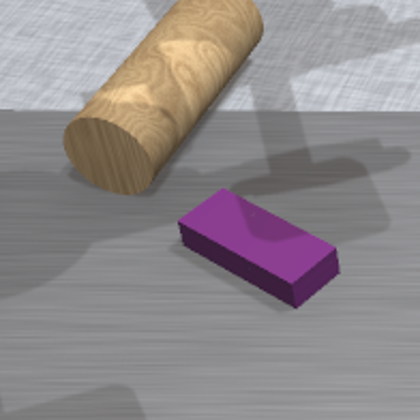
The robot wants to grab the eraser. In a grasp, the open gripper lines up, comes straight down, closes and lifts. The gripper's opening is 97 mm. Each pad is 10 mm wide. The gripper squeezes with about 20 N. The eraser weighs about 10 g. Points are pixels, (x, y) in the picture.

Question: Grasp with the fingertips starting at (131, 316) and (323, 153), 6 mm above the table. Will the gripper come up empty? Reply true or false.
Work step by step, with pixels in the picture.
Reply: Way in: clear.
The fingers overlap it by 5 mm from their tips.
Width at the pads: 20 mm
Once gripped, the pads press on it about 5° from head-on.
Weight: about 10 g
Center of mass: (258, 246), 12 mm horizontally from the middle of where it's gripped
The pads can hold that.
Answer: false
